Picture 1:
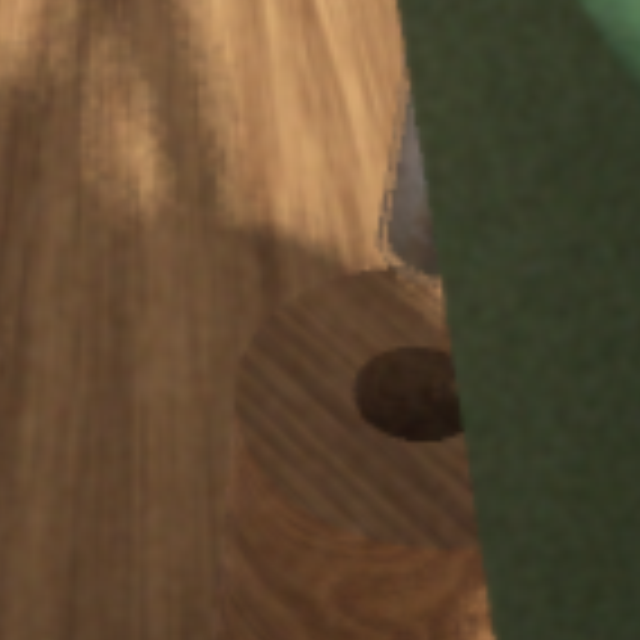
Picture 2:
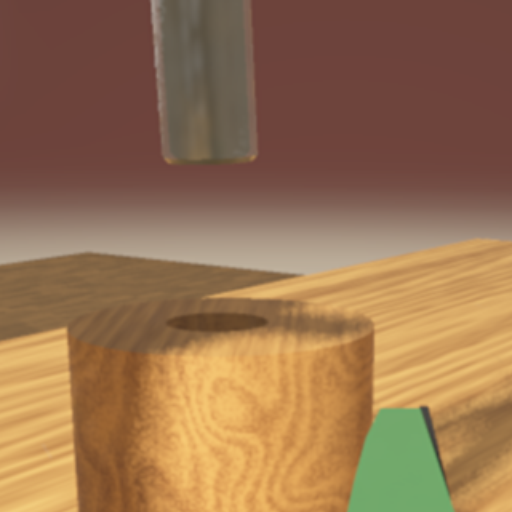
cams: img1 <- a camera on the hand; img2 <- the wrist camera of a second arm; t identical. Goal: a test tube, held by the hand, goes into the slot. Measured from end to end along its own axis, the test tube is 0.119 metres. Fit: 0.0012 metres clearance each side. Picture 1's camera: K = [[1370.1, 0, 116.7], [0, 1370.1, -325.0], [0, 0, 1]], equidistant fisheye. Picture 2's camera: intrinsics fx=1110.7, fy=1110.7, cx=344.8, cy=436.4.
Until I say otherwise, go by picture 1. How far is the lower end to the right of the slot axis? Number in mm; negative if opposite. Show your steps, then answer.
Lower end at (439, 246), slot at (418, 393)
Gap along the axis ≈ 29.2 mm
Pushed straight in, it lands at (411, 391)
Its miss has a component of 7.5 px to the left
Scale that way ≈ 6.9 px/mm
Offset = 7.5 / 6.9 = 1.1 mm
Answer: -1.1
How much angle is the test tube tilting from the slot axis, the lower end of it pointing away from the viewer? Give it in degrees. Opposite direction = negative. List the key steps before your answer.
Lower end at (439, 246)
10 mm back along its center line: (449, 192)
If it were straight, that would be at (449, 189)
The difference has a component of 2.7 px toward the viewer
At about 4.92 px/mm, that's 2.7 / 4.92 = 0.5 mm
Its top leans asin(0.5 / 10) = 3° that way, so its lower end points away from the viewer
Answer: +3
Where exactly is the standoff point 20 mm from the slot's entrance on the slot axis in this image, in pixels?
(437, 297)
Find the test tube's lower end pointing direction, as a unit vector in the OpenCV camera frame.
[0.00, 0.93, 0.37]
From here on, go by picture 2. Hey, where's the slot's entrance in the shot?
(217, 321)
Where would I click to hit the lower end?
(210, 160)
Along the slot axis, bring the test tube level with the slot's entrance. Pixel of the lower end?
(214, 320)
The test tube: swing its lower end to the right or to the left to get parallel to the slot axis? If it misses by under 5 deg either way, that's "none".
none
